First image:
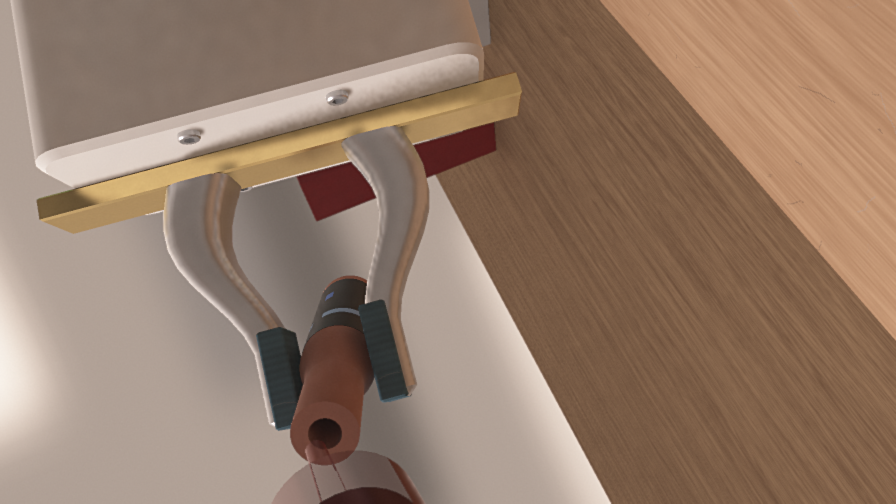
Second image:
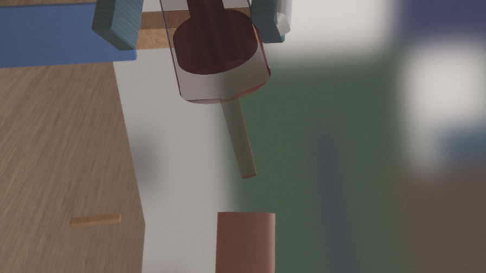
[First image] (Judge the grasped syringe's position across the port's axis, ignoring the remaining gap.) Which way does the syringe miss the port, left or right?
left

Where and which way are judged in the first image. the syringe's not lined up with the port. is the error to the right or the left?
to the left

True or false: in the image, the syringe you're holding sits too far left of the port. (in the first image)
True

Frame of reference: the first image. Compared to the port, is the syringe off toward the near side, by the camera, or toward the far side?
Toward the near side, 1.0 mm.

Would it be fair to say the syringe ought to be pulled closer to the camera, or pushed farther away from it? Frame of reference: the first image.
pushed

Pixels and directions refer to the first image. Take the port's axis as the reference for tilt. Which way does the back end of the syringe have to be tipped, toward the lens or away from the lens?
Away from the lens

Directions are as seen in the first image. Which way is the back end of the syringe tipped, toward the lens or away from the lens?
Toward the lens

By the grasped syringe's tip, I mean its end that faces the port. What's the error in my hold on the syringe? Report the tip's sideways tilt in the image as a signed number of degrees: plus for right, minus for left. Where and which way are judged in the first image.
-15°

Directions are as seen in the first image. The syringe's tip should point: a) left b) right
b

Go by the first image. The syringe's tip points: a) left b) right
a
